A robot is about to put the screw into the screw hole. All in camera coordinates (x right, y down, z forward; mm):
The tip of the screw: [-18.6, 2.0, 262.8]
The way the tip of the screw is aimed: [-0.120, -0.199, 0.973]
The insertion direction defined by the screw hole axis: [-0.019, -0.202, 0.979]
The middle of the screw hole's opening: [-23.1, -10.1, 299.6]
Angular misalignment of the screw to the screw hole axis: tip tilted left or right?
left

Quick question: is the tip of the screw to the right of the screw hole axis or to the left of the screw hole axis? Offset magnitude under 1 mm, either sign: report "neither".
right

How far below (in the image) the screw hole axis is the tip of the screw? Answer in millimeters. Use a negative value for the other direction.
4.4
